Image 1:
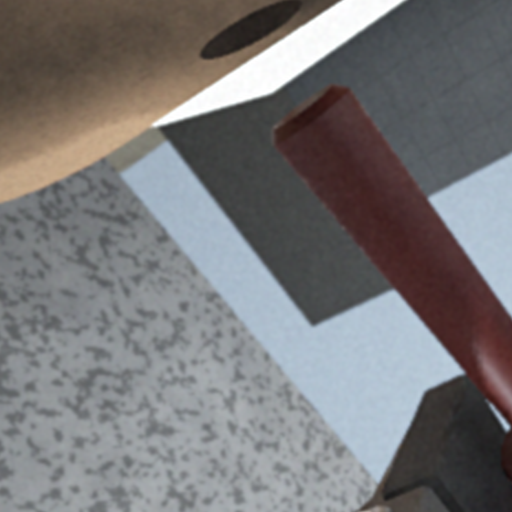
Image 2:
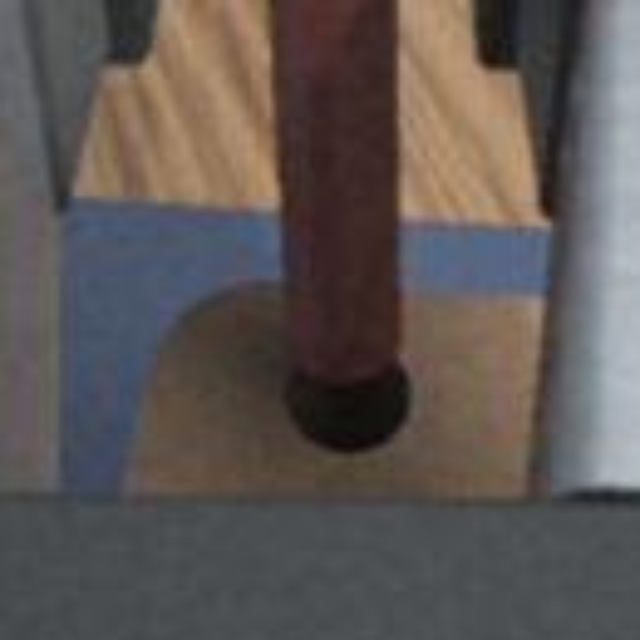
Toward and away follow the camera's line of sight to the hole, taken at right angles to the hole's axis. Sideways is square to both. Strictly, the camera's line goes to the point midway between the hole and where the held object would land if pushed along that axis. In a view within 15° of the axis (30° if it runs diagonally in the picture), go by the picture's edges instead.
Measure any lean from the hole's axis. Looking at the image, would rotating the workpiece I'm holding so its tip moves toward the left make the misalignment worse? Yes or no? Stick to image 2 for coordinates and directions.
No
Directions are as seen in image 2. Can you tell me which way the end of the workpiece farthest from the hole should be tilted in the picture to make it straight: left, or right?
Right
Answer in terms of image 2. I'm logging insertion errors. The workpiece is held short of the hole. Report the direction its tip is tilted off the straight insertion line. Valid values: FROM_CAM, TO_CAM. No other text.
TO_CAM
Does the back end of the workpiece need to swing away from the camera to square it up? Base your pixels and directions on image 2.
No
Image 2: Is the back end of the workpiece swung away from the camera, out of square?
Yes
